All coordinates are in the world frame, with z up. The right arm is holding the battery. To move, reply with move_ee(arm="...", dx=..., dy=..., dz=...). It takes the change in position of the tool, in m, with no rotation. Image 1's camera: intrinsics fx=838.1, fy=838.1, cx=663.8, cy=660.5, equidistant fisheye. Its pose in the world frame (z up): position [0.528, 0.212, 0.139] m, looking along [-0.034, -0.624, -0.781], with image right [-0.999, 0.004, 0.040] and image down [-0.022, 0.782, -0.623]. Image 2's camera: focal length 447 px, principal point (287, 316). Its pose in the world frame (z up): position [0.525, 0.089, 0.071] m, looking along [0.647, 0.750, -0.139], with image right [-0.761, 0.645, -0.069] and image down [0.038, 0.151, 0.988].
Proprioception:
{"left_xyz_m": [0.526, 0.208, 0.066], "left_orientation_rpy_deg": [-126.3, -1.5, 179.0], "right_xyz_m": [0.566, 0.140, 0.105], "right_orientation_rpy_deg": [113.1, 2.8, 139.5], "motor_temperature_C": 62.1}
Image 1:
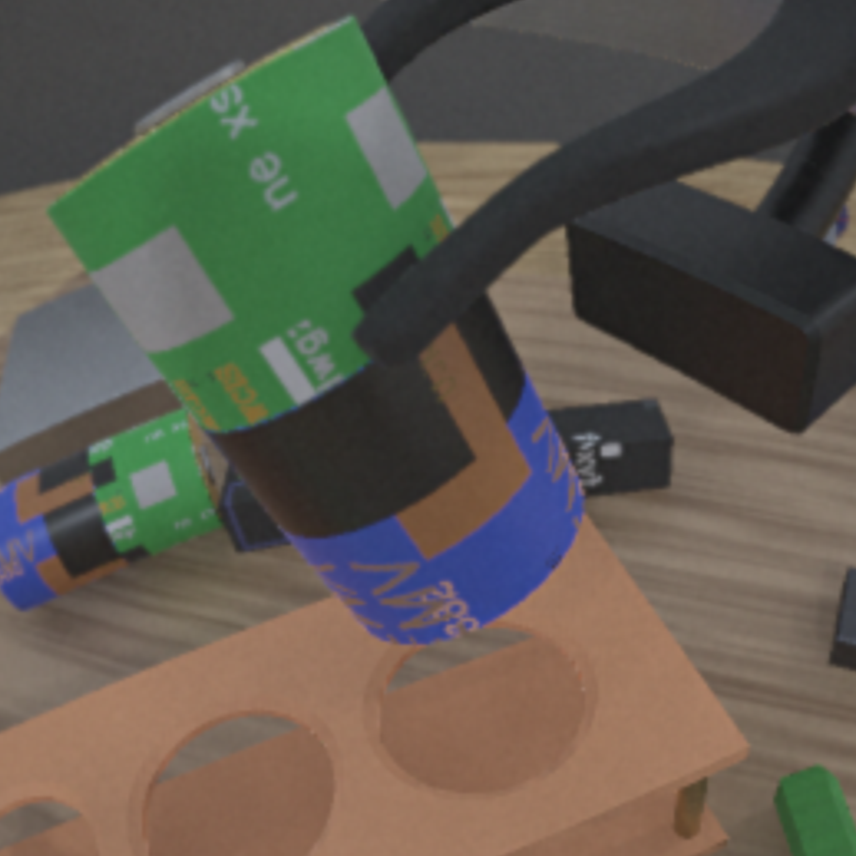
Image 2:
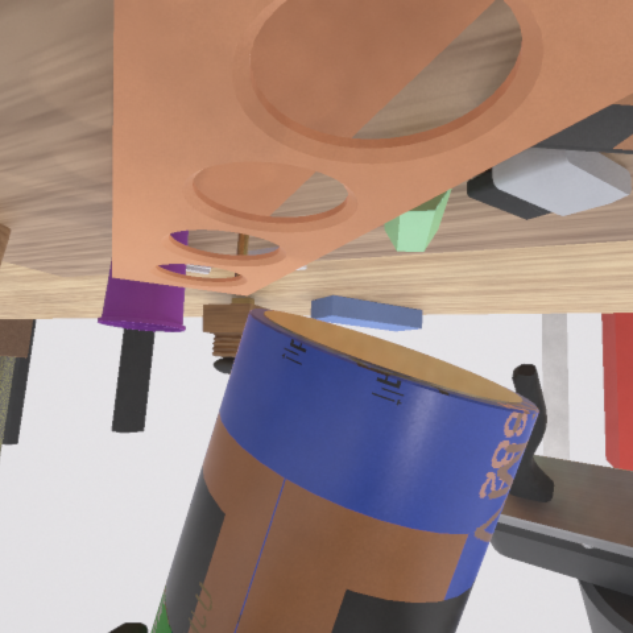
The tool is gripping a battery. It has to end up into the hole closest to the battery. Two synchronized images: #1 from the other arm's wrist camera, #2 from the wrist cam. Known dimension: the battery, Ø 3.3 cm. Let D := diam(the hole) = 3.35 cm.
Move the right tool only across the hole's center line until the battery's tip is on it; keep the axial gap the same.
move_ee(arm="right", dx=0.002, dy=-0.001, dz=0.000)
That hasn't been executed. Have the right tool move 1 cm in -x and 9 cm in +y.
move_ee(arm="right", dx=-0.010, dy=0.090, dz=0.000)
